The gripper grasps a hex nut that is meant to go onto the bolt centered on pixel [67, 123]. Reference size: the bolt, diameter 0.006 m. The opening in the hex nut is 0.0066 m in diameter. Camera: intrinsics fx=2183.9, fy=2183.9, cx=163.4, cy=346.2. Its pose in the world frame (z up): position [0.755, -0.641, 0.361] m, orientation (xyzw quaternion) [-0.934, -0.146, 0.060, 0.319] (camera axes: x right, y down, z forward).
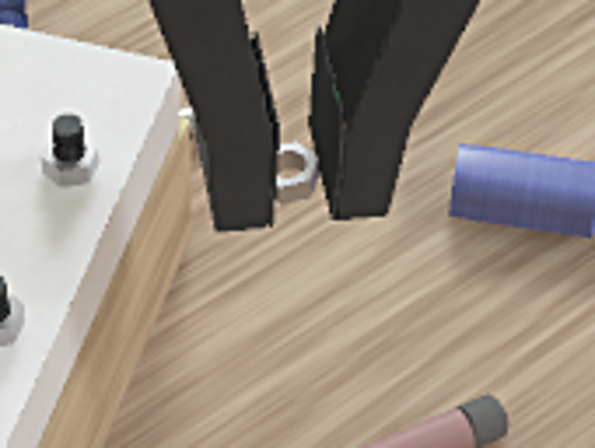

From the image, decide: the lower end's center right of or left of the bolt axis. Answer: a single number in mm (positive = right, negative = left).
+40.7

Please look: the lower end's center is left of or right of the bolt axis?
Right

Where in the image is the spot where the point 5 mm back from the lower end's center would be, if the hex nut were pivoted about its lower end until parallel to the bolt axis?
(290, 164)

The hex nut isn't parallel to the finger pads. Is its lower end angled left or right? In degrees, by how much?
Can't tell exactly from this view: somewhere between 2 deg right and 31 deg right. I'd look again from closer, or from another side.

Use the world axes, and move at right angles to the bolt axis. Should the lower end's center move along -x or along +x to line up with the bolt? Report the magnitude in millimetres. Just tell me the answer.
-x, 43.9 mm

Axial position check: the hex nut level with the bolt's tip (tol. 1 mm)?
Yes

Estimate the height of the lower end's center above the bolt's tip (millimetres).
0.7 mm

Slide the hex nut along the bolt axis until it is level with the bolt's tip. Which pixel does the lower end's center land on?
(290, 185)

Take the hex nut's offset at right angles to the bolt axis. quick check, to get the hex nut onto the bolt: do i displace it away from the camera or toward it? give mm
away from the camera, 16.6 mm

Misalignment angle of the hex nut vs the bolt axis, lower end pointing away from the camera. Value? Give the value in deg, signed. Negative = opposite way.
+1

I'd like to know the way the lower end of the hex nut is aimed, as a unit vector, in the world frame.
[0.09, 0.04, -1.00]

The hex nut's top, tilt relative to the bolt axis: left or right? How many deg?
Left, 6 deg

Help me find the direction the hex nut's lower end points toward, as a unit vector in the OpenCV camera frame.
[0.12, 0.60, 0.79]

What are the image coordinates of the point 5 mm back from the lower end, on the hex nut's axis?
(288, 164)

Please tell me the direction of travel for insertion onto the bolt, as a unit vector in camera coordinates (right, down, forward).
[0.02, 0.61, 0.79]

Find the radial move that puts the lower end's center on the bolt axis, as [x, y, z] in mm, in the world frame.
[-43.9, 2.5, 0.0]

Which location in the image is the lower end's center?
(290, 183)

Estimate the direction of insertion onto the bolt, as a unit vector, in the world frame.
[0.00, 0.00, -1.00]
